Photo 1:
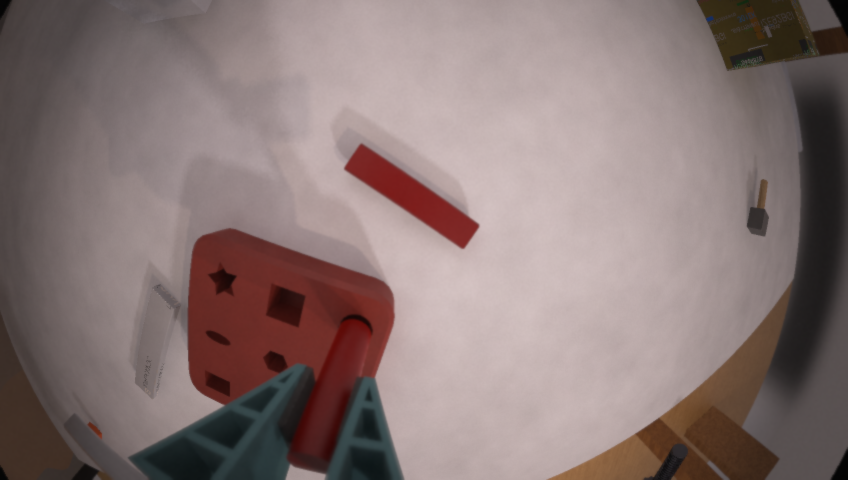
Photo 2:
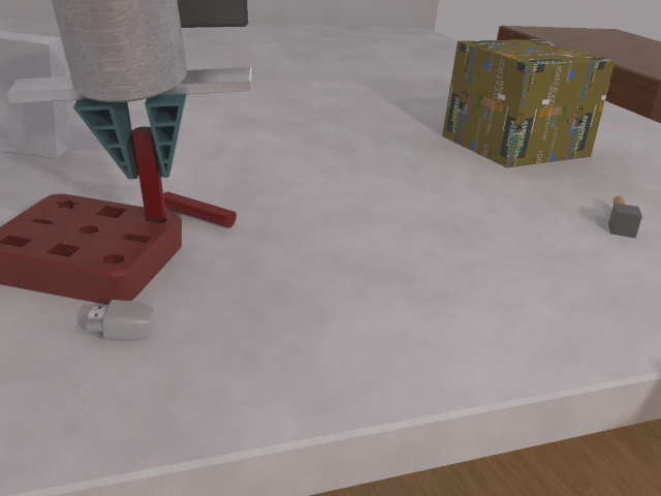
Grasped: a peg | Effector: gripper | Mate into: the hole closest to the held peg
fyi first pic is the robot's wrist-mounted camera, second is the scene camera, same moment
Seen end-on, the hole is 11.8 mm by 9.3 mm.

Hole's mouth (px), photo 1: [355, 329]
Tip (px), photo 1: [354, 333]
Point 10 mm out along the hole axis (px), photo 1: [352, 343]
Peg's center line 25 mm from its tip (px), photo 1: [337, 384]
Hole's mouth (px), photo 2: [156, 219]
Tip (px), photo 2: [155, 215]
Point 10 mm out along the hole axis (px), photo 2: [155, 203]
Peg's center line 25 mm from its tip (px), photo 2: [149, 176]
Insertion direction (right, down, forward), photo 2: [-0.09, 0.90, 0.43]
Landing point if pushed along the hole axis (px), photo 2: [155, 219]
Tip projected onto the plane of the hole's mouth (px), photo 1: [355, 329]

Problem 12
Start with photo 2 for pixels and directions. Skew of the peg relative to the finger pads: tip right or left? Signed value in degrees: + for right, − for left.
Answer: -2

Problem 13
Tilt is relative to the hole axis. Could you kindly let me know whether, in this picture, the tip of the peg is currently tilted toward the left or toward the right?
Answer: The tip is tilted toward the right.

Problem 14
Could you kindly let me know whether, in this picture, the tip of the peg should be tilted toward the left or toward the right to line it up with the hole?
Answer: The tip should be tilted toward the left.

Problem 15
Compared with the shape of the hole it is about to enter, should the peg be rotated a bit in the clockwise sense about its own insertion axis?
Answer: Yes

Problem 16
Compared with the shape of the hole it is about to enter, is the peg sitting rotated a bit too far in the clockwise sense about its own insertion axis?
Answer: No

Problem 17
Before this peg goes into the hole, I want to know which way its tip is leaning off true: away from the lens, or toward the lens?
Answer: Away from the lens

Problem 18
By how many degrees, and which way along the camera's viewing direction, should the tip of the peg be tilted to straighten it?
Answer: 9° toward the camera

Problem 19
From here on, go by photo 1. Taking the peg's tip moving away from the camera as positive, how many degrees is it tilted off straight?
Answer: -10°

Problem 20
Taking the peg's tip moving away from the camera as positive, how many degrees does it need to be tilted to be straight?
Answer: 10°
